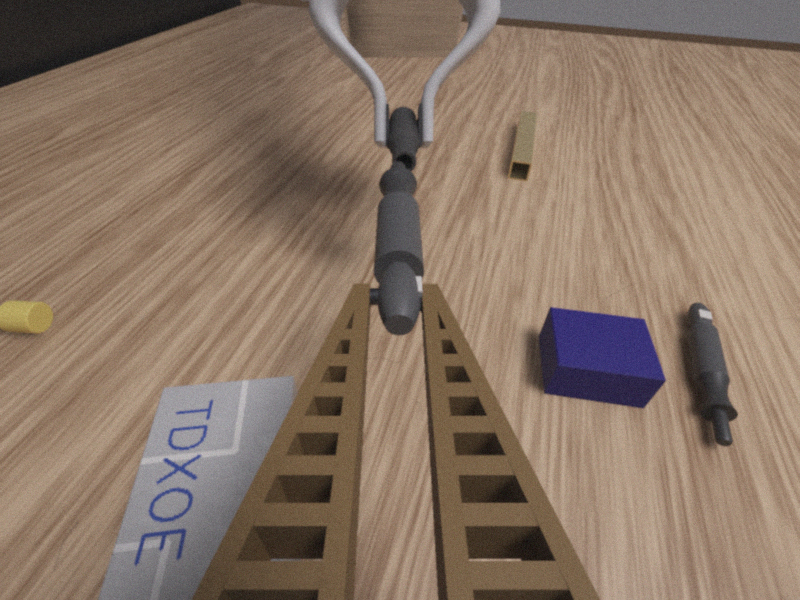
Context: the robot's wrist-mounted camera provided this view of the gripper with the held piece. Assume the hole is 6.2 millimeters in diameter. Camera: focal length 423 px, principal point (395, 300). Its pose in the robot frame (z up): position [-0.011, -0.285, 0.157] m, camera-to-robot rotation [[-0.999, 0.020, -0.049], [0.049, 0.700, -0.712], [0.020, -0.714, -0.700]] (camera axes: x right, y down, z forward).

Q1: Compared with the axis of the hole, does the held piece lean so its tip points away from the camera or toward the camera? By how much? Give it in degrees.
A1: 0°
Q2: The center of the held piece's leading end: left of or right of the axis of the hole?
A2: left
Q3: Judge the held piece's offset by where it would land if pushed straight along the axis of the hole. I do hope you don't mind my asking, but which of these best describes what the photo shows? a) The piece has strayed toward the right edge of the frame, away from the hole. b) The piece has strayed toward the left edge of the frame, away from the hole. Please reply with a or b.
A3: b
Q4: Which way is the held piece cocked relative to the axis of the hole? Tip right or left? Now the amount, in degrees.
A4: 0°
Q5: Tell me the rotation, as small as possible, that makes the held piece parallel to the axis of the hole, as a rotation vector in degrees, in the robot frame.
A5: [0, 0, 0]
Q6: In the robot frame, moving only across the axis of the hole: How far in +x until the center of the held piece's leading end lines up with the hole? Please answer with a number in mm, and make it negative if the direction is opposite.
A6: -2.3
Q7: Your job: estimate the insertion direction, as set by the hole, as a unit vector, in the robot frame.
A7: [-0.05, -1.00, -0.06]
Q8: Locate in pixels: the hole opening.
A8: (404, 162)
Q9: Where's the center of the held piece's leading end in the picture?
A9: (397, 167)
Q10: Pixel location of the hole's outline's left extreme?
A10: (395, 162)
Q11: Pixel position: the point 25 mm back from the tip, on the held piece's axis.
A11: (398, 201)
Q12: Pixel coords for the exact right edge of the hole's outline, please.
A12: (412, 162)
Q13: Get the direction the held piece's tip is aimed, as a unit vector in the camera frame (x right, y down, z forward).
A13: [0.00, -0.66, 0.75]
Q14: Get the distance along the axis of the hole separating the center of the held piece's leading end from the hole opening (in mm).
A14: 4.7
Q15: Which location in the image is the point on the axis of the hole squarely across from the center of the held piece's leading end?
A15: (404, 167)
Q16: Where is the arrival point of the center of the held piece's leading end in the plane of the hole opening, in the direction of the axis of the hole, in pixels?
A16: (397, 162)
